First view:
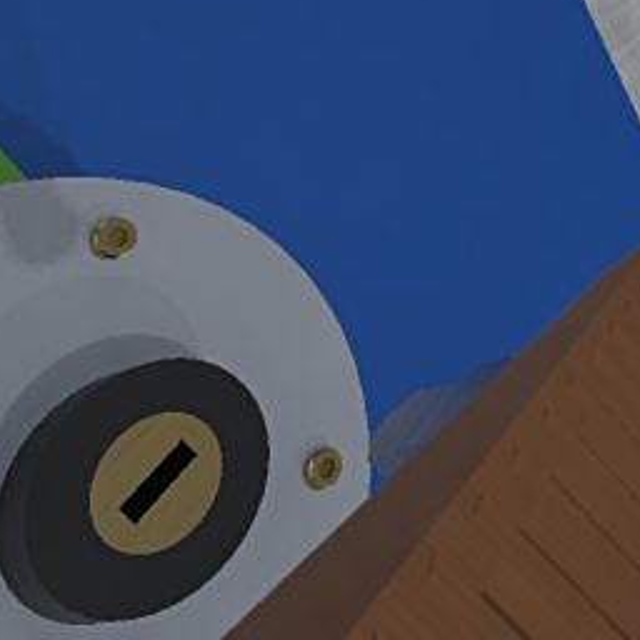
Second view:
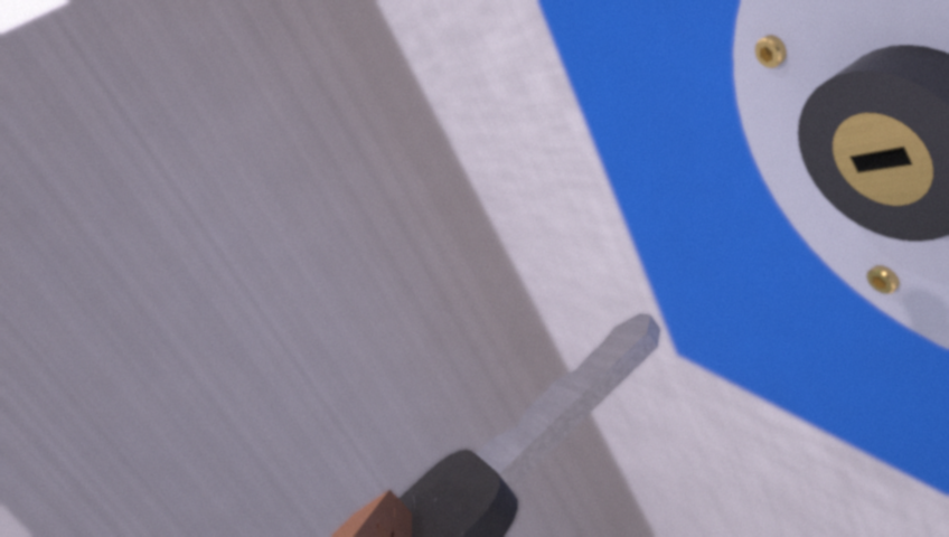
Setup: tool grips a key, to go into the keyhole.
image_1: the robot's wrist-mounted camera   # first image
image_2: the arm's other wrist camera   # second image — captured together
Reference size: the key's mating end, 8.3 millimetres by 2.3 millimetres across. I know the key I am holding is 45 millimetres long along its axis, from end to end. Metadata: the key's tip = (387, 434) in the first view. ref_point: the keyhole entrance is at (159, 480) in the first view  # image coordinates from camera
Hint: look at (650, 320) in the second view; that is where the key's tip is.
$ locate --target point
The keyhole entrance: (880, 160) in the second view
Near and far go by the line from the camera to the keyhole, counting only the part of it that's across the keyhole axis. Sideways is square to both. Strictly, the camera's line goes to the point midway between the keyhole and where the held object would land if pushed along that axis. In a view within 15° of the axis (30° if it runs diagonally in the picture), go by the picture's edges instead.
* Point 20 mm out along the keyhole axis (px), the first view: (257, 458)
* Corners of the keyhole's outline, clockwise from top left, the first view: (182, 438), (197, 454), (134, 525), (117, 508)
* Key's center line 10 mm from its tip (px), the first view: (445, 414)
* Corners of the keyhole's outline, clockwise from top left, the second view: (849, 155), (904, 145), (913, 164), (857, 173)
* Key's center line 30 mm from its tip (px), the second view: (469, 492)
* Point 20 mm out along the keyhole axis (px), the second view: (776, 236)
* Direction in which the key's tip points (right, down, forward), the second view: [0.74, -0.63, 0.24]
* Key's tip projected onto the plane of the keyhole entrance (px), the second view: (876, 155)
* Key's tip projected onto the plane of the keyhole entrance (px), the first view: (165, 483)

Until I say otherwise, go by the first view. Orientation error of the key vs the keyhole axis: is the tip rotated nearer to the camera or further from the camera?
Further

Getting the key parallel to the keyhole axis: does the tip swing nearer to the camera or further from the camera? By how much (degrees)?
Nearer, 6°
